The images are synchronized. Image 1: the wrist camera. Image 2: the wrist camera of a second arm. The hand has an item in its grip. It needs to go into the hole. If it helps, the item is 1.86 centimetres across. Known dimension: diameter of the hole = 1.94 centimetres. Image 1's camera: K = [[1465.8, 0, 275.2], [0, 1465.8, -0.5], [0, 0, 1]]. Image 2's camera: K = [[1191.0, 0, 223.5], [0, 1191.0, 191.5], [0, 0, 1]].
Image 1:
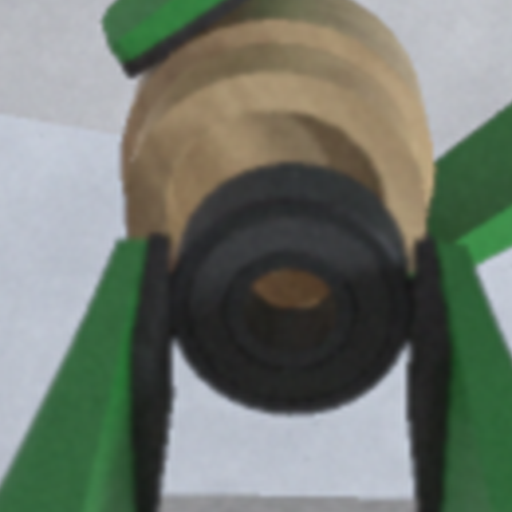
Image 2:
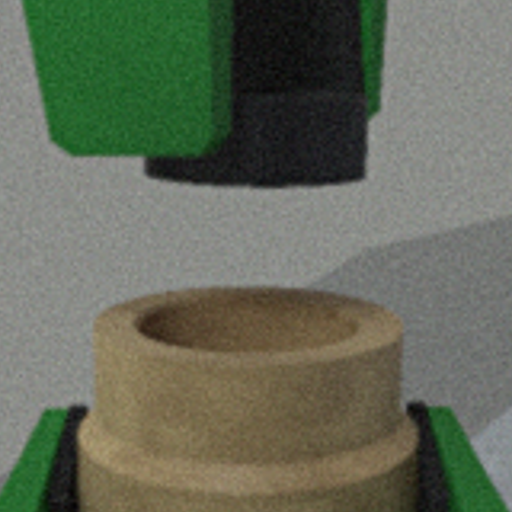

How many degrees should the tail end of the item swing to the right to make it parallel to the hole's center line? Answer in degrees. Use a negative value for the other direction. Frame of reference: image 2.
-1
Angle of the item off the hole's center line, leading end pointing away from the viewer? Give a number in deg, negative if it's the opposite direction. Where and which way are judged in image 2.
-1
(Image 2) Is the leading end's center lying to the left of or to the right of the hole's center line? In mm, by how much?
0.6 mm right
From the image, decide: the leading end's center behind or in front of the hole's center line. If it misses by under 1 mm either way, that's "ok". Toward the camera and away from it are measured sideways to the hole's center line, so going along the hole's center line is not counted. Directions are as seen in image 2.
in front
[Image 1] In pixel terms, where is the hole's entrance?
(274, 214)
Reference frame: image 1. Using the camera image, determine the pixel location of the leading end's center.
(292, 268)
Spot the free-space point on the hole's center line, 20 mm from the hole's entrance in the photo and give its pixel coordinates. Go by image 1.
(269, 331)
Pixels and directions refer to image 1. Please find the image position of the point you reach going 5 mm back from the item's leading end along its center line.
(290, 300)
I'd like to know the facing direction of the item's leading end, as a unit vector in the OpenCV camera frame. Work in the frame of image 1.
[0.04, -0.30, 0.95]
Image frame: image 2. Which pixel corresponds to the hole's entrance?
(247, 320)
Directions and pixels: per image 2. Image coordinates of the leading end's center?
(255, 173)
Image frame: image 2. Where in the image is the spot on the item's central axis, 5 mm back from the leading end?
(256, 114)
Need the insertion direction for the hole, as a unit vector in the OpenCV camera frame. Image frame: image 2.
[0.00, 0.99, 0.15]
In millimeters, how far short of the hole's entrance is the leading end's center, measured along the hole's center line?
13.3 mm
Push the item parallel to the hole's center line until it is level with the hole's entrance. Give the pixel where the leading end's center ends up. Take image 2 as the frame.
(254, 327)
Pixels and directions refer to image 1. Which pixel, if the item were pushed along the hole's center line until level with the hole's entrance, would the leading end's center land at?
(293, 196)
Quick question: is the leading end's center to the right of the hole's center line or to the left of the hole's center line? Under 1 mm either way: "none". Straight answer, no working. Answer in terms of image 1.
right
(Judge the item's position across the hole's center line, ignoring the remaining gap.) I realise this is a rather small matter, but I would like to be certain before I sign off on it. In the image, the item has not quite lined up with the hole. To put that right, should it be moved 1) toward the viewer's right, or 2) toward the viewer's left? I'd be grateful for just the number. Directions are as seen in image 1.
2
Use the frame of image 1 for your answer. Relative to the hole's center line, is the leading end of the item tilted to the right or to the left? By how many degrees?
1 degree right
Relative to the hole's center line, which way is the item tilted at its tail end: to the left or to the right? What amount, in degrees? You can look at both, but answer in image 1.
1 degree left
